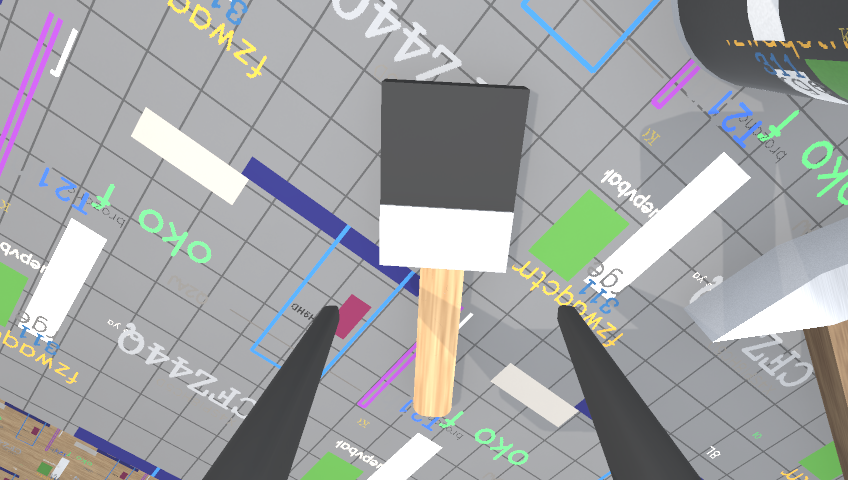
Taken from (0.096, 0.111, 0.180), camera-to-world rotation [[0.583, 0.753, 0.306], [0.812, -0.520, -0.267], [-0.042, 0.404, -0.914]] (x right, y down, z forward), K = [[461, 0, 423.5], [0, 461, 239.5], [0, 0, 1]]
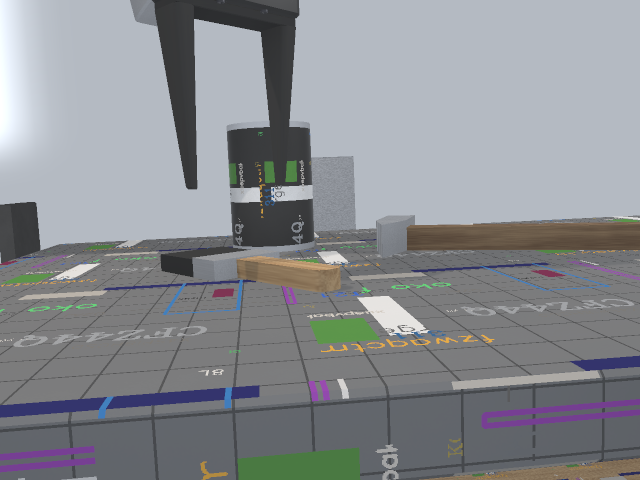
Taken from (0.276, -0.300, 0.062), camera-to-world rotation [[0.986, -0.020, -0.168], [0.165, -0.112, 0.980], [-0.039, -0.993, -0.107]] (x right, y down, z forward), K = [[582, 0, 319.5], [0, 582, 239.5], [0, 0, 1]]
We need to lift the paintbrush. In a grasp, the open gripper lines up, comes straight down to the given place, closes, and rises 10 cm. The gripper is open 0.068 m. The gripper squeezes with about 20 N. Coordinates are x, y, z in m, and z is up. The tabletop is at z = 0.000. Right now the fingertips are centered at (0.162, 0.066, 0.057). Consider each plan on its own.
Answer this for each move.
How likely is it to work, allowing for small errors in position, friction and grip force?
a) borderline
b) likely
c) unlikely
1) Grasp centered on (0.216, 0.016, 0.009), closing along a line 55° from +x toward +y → a
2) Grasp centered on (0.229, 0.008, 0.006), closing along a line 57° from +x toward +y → c
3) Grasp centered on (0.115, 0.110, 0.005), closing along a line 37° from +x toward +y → c
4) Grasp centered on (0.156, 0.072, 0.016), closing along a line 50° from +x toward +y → c
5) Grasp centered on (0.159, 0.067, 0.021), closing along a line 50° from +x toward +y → c
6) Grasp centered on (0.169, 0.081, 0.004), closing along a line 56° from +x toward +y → c
